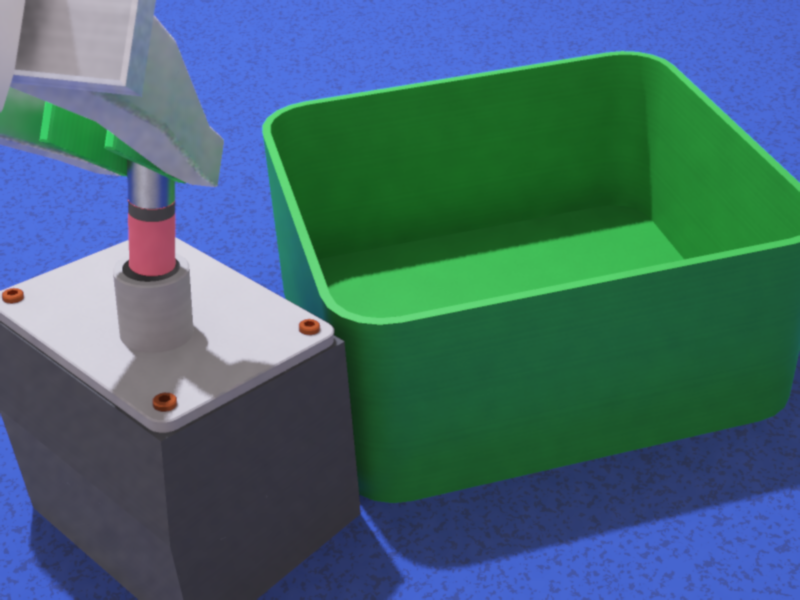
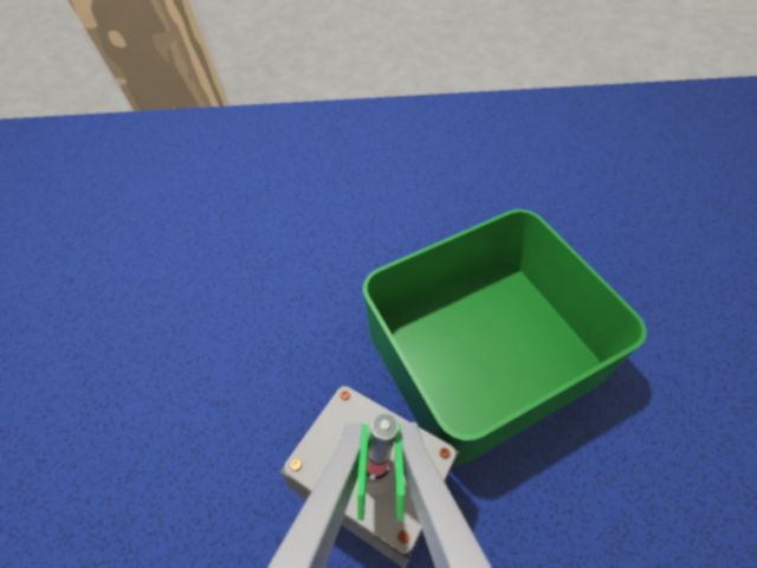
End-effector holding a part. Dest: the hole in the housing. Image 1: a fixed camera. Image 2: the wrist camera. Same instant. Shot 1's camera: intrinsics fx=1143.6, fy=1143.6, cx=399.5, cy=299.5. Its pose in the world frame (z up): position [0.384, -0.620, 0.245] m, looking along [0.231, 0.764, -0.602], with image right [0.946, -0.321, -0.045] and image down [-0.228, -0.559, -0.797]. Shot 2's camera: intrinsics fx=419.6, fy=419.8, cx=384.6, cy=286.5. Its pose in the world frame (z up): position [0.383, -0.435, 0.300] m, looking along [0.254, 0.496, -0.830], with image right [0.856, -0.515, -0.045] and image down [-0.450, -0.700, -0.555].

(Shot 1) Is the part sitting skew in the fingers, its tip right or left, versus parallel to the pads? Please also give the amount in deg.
4.8° left
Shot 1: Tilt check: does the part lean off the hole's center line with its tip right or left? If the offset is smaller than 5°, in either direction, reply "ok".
ok
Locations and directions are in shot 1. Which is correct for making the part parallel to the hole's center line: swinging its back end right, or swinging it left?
left
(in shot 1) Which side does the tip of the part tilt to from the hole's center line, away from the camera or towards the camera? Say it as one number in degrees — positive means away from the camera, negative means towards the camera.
0.9
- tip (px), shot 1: (152, 265)
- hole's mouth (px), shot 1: (151, 267)
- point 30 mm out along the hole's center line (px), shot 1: (141, 148)
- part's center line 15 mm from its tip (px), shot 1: (151, 208)
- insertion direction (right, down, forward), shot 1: [-0.04, 0.85, 0.53]
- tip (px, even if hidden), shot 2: (376, 463)
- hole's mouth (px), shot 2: (376, 464)
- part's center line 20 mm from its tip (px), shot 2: (380, 448)
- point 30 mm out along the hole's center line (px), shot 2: (376, 440)
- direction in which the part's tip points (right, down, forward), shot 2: [-0.08, 0.65, 0.75]
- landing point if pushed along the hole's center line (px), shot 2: (376, 464)
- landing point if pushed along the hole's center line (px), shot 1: (152, 267)
